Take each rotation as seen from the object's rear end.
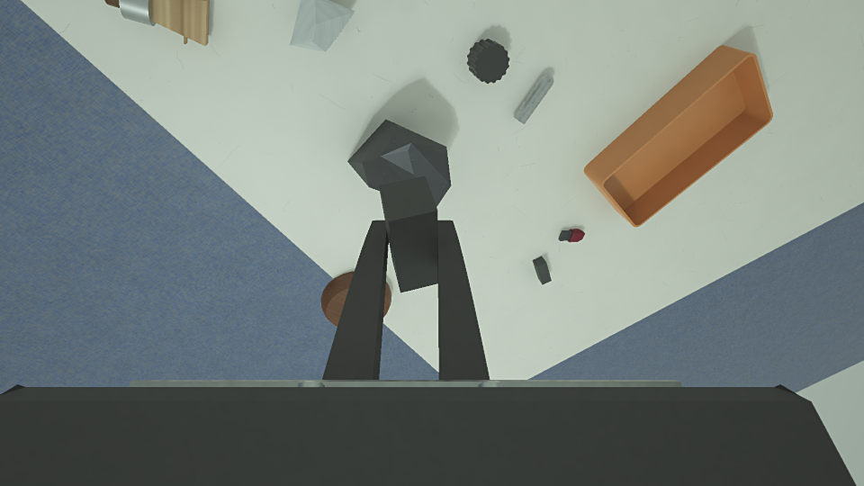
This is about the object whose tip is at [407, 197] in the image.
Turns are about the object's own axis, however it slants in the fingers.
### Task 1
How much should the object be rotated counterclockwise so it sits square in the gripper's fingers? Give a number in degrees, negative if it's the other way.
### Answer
+15
